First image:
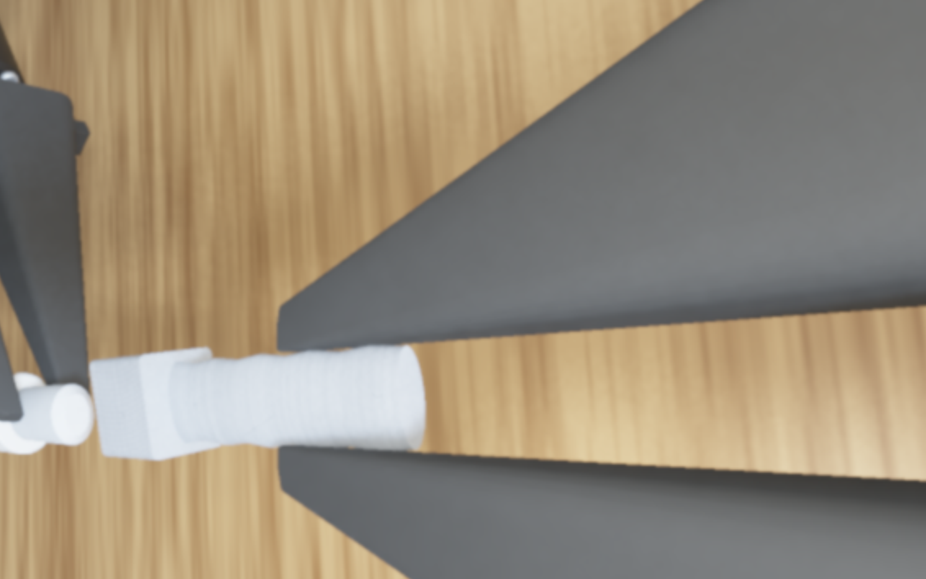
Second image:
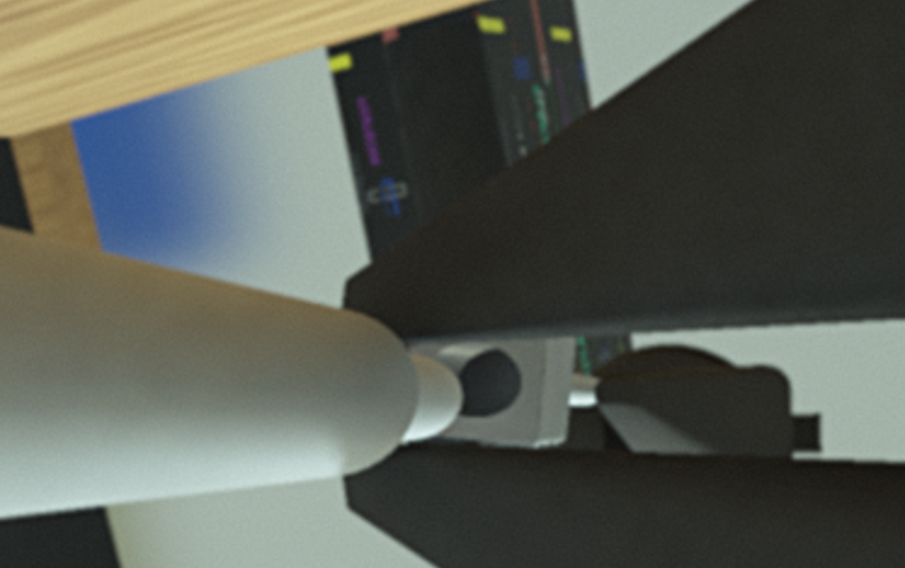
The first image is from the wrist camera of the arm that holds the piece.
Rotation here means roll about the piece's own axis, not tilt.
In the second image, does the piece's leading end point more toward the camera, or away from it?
toward
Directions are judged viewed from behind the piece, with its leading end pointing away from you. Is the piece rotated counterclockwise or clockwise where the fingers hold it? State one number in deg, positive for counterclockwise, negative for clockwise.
8
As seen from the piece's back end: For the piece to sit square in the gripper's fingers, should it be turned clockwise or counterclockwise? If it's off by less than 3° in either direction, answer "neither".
clockwise
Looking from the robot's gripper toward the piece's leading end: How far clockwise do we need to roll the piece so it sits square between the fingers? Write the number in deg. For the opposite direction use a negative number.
8
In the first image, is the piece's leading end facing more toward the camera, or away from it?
away
